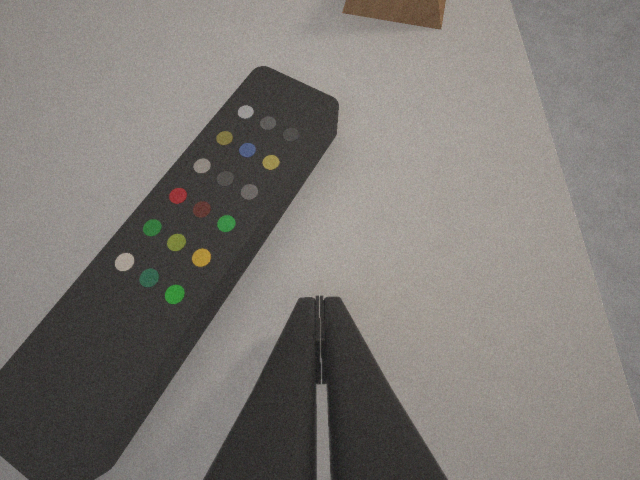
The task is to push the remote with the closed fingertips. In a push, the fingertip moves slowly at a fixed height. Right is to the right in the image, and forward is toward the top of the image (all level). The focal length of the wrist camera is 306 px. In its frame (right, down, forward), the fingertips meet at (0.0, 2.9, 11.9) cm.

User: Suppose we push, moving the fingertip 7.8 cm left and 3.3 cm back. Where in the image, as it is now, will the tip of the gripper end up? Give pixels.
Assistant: (101, 409)

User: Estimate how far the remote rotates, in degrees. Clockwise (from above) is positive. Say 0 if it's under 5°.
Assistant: 11

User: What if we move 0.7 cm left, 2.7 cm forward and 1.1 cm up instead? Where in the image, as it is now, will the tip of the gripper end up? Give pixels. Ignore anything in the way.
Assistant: (301, 238)

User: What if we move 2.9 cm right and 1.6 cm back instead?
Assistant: (396, 358)

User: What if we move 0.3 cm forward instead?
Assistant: (319, 305)

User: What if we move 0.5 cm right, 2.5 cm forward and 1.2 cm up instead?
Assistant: (332, 243)
